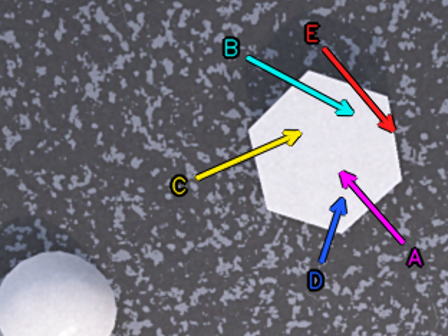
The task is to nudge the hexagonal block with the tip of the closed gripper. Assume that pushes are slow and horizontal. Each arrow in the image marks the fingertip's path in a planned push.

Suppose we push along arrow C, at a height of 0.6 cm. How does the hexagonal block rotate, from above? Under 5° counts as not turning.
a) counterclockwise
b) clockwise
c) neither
b
